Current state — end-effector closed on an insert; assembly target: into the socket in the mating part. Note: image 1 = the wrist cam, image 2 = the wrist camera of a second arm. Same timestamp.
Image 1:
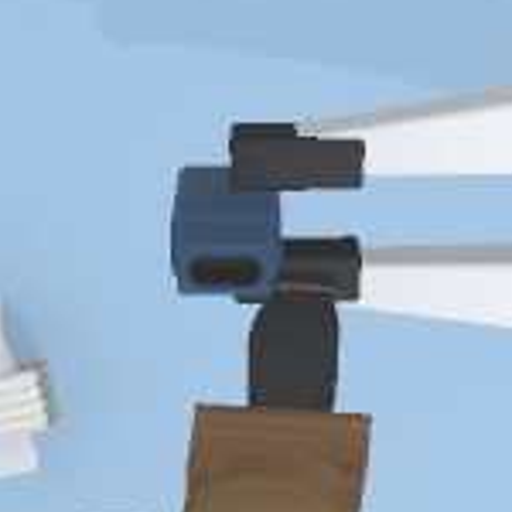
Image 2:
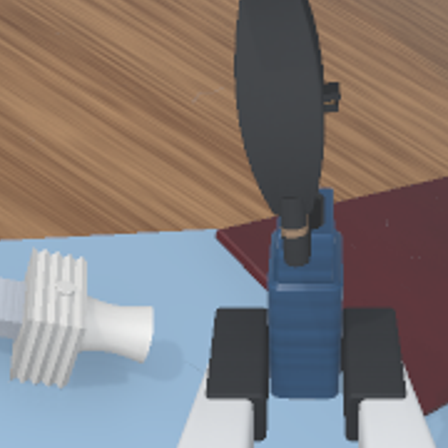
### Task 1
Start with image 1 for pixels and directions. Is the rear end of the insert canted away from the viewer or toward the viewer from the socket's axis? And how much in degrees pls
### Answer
Away, 5°

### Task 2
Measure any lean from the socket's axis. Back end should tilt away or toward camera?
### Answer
toward

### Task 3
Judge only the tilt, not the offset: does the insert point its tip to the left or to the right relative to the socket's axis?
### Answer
Right

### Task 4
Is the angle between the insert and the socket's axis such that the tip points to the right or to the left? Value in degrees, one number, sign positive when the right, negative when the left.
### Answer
6

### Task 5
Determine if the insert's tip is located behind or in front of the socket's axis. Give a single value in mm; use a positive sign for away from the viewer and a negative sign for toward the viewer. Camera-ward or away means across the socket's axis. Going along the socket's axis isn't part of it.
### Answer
1.0

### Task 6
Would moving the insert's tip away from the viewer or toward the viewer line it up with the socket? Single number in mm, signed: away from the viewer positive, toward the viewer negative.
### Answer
-1.0

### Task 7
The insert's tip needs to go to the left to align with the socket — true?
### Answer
Yes
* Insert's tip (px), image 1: (306, 279)
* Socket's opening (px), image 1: (224, 272)
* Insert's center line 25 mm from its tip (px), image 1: (291, 374)
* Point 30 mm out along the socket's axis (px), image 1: (218, 370)
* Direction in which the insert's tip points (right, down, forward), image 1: [0.12, -0.65, 0.75]
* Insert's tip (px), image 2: (298, 251)
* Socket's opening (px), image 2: (306, 209)
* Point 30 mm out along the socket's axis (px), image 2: (307, 7)
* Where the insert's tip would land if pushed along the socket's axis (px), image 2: (298, 255)
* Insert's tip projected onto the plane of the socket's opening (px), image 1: (306, 277)

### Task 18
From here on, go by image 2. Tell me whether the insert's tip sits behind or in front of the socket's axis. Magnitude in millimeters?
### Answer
In front, 12.4 mm
